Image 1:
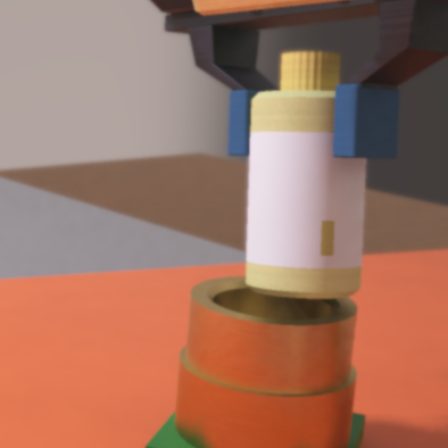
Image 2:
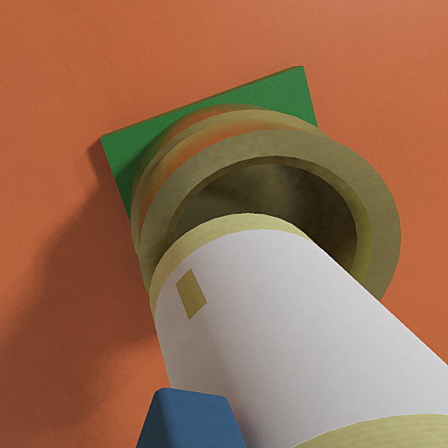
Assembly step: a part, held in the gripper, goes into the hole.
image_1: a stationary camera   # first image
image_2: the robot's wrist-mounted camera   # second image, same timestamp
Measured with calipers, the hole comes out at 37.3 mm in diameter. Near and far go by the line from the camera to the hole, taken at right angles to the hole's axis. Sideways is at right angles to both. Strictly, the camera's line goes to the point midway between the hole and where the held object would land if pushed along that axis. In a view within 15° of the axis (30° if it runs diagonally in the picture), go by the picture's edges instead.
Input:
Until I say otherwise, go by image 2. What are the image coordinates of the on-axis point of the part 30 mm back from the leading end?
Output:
[297, 397]
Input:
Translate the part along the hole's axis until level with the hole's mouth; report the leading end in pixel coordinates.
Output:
[229, 280]
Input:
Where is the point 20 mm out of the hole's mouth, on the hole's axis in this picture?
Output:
[296, 300]
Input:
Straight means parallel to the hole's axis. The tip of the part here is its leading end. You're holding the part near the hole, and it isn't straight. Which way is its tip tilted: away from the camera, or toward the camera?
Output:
toward
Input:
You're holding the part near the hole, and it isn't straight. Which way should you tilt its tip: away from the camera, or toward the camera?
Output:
away
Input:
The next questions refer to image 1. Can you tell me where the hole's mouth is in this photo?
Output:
[272, 298]
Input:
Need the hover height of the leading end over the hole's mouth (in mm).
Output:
2.7 mm
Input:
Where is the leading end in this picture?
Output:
[302, 291]
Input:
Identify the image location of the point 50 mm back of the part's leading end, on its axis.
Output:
[308, 131]
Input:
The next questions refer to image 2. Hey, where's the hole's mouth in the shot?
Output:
[264, 253]
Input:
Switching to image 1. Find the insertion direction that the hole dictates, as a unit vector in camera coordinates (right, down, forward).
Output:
[-0.05, 0.97, 0.23]
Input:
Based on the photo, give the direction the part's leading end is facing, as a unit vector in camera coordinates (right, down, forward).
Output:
[-0.02, 1.00, 0.07]
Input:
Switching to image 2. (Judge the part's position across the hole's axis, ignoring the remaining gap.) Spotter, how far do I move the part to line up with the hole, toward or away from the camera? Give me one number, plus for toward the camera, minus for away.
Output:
+2.3 mm
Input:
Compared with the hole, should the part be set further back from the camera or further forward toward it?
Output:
Further forward
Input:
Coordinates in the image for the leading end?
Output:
[232, 286]
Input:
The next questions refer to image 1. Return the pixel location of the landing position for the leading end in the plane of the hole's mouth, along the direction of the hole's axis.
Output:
[301, 299]
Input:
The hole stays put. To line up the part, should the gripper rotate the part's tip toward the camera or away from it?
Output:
Rotate the tip 8.7° away from the camera.
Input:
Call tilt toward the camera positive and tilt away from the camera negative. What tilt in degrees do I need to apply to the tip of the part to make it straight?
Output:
-8.7°
